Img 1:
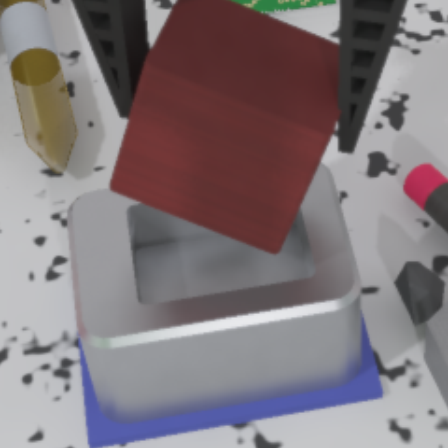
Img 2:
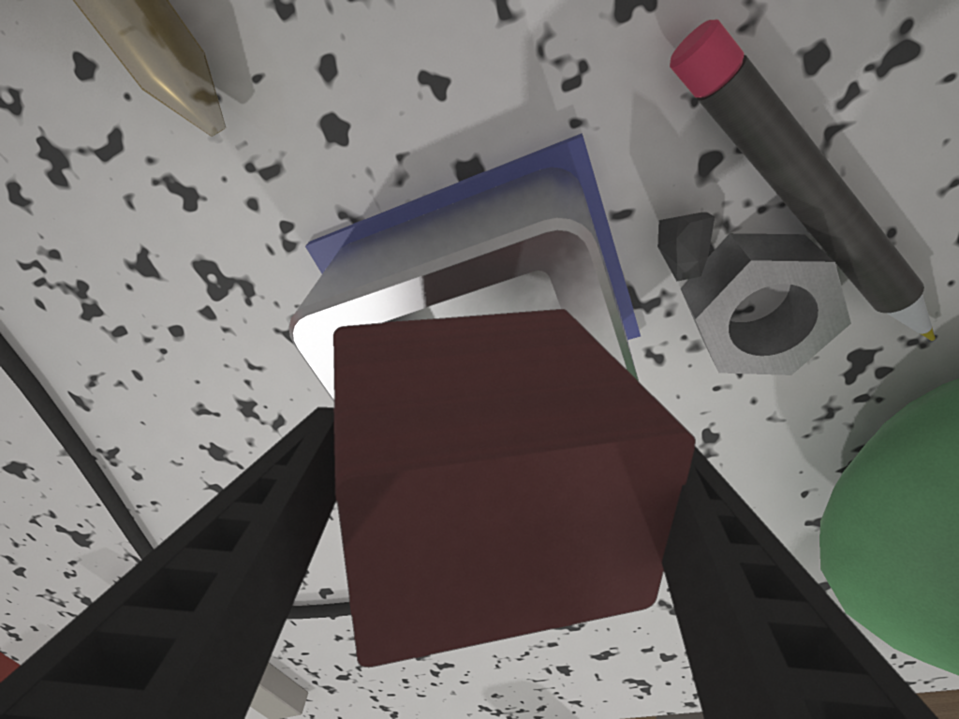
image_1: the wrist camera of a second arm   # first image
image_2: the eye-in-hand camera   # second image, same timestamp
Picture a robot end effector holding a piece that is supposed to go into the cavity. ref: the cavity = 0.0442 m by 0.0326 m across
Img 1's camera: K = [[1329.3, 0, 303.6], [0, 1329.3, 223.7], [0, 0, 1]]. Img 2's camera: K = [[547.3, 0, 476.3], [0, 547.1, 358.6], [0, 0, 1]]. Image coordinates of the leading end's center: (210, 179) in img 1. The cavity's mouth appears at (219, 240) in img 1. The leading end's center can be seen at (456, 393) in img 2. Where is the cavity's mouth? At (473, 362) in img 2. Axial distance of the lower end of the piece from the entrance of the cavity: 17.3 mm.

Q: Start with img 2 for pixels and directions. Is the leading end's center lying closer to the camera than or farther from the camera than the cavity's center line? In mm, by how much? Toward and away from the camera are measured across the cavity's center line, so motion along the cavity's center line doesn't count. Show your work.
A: Img 2: leading end at (456, 393), cavity at (473, 362)
Img 1: leading end at (210, 179), cavity at (219, 240)
Let g be the gap along the axis, d the offset away from img 2's camera, and s the offset to the right in img 2
s ≈ -2.5 mm
In img 2 it looks 6.3 mm out along the axis: 0.58 g + 0.82 d + 0.01 s = 6.3
In img 1 it looks 14.9 mm out along the axis: 0.63 g - 0.68 d - 0.36 s = 14.9
Solving: g = 17.3 mm, d = -4.5 mm
So: closer, 4.5 mm

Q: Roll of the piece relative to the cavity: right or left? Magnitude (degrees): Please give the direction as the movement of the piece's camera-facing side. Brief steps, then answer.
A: Across its leading end, its midline runs from (340, 406) to (563, 382)
Matched to the cavity, that would run from (354, 444) to (558, 342)
So it's rolled about 24° right
So: right, 24 deg

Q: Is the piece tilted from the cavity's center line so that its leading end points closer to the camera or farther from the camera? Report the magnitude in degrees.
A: farther, 10 deg

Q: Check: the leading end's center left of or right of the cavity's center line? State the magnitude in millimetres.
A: left, 2.5 mm

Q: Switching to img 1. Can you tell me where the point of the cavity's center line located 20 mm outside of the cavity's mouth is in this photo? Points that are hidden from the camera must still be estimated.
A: (212, 187)

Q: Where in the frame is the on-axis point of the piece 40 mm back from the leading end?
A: (255, 59)

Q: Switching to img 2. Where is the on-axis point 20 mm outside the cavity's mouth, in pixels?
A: (465, 422)

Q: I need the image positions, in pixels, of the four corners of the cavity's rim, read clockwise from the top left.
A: (351, 332), (545, 267), (591, 392), (417, 437)

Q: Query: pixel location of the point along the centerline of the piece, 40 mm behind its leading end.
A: (520, 551)

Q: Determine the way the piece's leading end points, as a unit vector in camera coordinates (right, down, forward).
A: [-0.24, -0.45, 0.86]

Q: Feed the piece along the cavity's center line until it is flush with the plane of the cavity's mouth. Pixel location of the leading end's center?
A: (465, 344)

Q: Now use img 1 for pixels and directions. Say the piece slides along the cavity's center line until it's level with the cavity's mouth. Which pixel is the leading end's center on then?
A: (216, 224)
